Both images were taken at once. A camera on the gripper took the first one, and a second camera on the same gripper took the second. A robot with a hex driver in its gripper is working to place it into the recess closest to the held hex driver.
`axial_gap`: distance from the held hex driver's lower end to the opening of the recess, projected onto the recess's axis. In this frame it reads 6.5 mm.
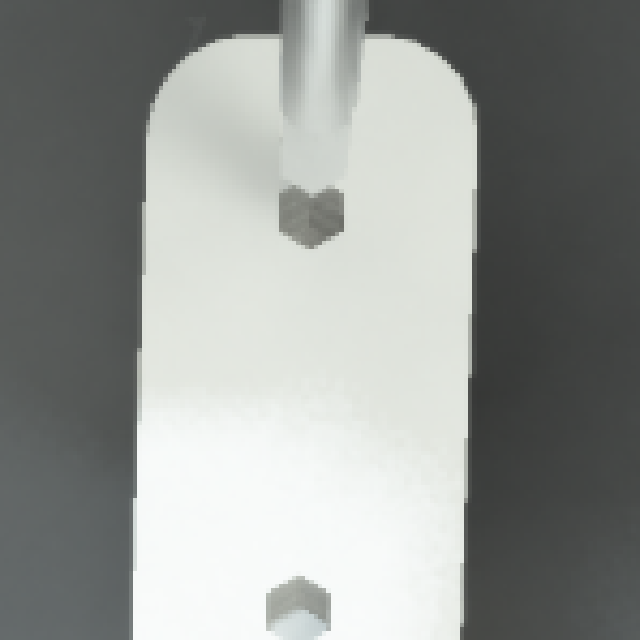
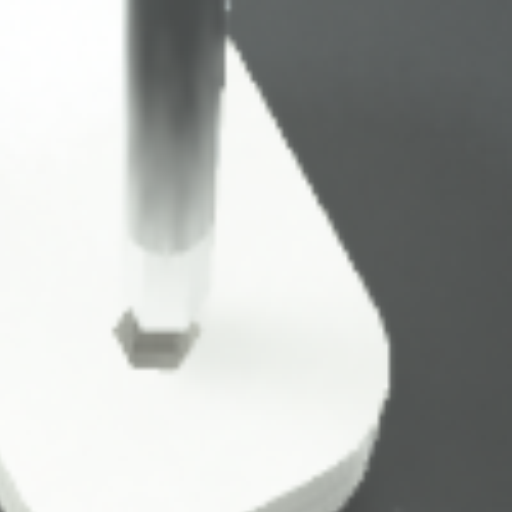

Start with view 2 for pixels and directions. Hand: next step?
Shift the hex driver 0.6 mm left and 0.9 mm to the far side. Then push it straight in.
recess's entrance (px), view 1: (311, 212)
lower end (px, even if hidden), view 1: (313, 159)
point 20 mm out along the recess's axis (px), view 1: (319, 74)
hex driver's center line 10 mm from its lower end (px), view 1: (318, 93)
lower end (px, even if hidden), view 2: (166, 295)
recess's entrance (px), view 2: (156, 331)
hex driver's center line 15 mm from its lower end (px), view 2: (170, 162)
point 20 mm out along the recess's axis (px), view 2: (167, 169)
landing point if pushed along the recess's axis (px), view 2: (162, 342)
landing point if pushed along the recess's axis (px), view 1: (311, 201)
